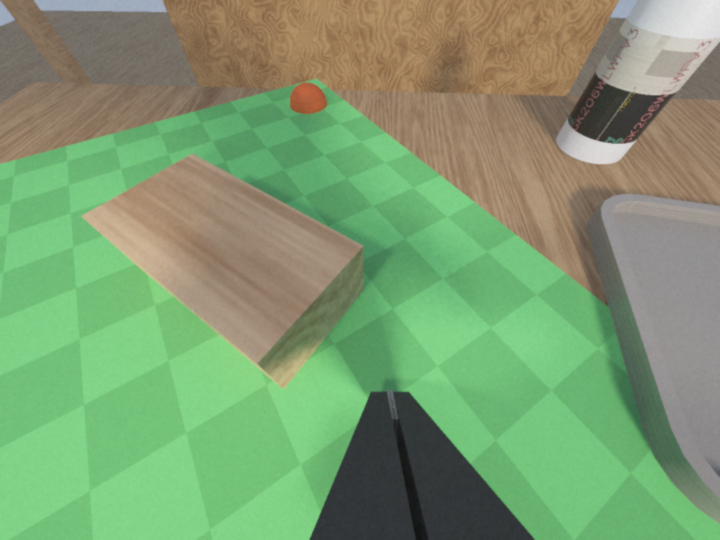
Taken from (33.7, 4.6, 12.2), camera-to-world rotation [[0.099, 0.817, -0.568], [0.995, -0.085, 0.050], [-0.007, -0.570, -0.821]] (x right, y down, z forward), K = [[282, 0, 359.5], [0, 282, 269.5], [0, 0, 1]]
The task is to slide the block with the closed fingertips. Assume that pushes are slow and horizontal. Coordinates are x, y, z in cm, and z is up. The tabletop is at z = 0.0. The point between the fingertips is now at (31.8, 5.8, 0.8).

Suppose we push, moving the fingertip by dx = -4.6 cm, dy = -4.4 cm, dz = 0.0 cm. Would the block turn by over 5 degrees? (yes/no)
no
